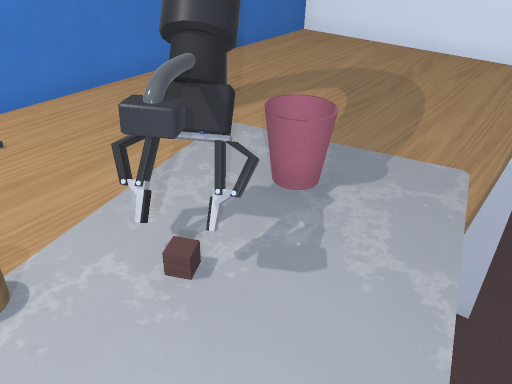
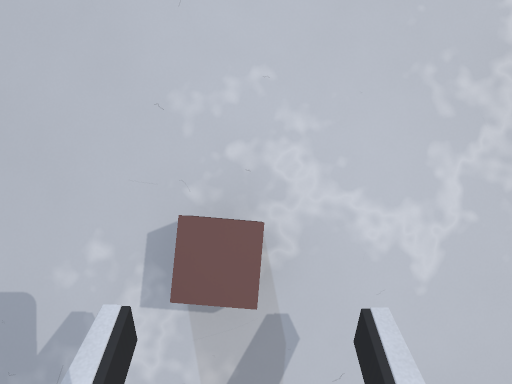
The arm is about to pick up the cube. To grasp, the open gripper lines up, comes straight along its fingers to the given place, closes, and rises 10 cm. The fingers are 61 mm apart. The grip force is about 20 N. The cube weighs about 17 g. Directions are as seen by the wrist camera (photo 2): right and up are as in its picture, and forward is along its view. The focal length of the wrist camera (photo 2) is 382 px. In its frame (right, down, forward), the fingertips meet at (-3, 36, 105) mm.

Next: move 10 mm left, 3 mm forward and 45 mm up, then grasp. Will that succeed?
No
